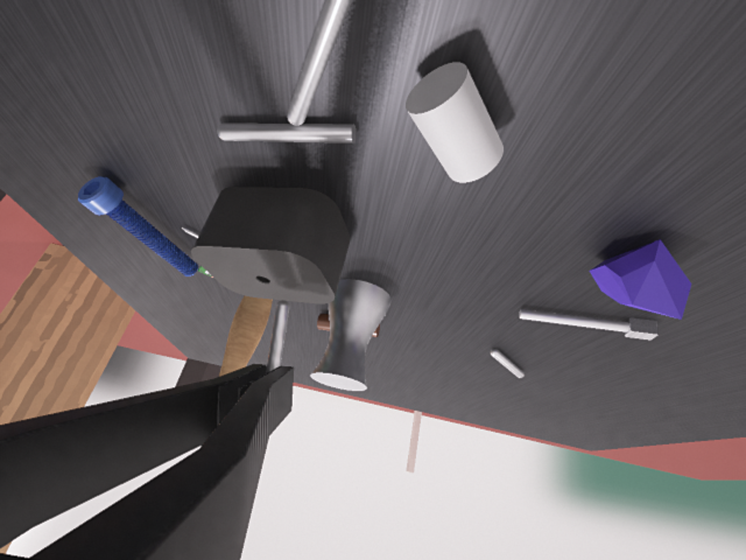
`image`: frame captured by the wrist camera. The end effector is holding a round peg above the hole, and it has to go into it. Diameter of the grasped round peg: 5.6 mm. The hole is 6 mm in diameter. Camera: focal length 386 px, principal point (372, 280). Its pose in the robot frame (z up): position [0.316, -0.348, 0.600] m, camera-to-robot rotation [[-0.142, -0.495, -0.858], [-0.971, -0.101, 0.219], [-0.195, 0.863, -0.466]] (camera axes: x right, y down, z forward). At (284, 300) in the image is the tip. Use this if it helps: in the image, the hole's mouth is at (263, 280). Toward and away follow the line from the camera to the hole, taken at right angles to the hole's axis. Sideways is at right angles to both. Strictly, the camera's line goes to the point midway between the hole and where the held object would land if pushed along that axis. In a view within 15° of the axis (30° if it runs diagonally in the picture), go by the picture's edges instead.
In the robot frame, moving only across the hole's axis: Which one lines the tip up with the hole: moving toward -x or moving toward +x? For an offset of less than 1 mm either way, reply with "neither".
+x
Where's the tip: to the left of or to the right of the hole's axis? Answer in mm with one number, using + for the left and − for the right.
-11.0
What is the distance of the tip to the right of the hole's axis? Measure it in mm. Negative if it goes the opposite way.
11.0
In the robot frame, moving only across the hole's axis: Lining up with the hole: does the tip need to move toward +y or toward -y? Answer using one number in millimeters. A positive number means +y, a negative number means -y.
9.7
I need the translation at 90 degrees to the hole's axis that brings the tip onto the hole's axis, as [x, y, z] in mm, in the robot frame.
[5.2, 9.7, 0.0]
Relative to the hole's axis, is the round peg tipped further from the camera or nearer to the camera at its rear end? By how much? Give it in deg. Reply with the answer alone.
15.9° further
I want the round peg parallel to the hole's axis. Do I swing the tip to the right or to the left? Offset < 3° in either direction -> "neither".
right
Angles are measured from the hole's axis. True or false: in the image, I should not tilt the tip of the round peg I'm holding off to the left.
True
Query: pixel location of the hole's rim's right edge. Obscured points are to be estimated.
(269, 282)
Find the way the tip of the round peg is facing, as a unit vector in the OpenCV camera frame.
[0.12, -0.98, 0.17]
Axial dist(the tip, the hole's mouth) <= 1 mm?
no
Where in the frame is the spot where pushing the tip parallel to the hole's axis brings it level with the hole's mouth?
(288, 288)
